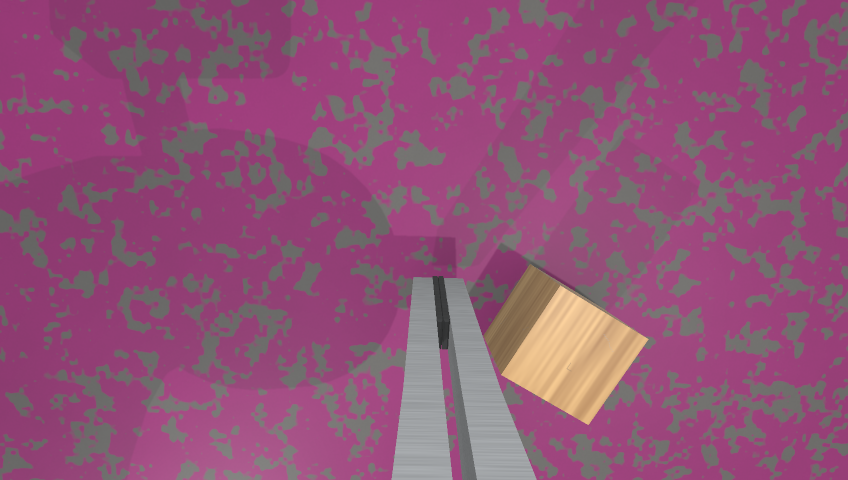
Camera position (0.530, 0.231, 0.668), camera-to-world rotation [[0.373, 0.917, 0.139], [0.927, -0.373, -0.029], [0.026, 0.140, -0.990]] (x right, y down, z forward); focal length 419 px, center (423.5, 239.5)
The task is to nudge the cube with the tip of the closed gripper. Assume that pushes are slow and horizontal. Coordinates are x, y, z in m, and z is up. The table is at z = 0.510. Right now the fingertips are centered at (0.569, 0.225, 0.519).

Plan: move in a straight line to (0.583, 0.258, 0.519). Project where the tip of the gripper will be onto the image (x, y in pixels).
(535, 289)

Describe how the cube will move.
It slides, and turns clockwise by about 20° (seen from above).
